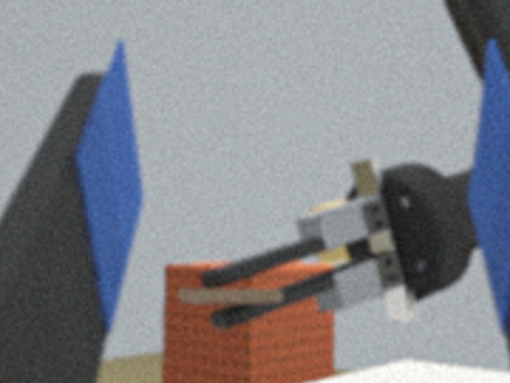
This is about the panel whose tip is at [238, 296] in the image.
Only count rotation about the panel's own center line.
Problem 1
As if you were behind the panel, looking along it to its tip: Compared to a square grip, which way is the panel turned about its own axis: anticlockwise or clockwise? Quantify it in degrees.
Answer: anticlockwise, 15.5°
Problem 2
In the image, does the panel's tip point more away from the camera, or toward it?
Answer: toward
